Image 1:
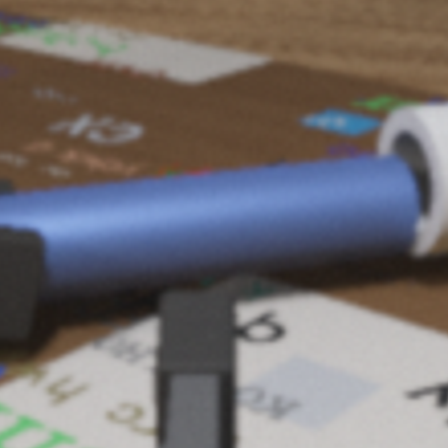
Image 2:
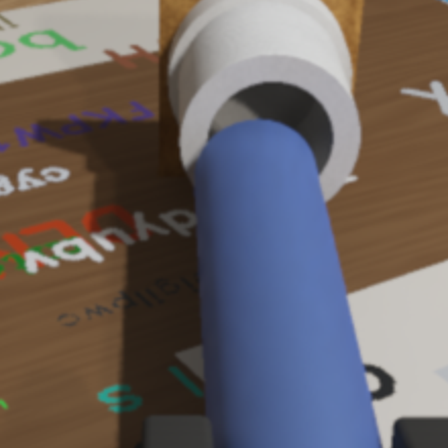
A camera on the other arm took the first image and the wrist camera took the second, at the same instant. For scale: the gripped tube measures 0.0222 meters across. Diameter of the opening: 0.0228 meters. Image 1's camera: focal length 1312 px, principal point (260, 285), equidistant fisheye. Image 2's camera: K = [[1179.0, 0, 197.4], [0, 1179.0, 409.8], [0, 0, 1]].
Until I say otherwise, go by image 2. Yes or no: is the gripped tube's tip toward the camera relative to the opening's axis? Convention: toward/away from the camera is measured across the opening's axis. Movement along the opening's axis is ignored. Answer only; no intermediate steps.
no
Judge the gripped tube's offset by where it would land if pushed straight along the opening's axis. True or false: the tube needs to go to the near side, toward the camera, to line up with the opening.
True
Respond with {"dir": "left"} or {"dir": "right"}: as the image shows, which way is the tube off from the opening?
{"dir": "left"}
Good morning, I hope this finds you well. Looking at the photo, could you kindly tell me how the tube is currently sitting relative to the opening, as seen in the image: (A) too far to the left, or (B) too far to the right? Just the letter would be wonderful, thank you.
A
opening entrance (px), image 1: (409, 181)
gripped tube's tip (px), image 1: (395, 204)
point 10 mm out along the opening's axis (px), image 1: (368, 185)
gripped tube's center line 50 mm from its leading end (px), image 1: (181, 229)
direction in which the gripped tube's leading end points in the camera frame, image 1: [0.93, -0.13, 0.33]
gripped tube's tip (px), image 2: (255, 177)
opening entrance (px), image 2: (270, 142)
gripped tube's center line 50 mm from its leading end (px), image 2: (276, 329)
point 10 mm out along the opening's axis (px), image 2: (274, 167)
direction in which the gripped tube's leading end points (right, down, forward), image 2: [-0.03, -0.61, 0.80]
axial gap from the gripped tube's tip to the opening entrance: 2 mm
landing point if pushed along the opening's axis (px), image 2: (254, 173)
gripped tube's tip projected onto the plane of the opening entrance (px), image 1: (402, 203)
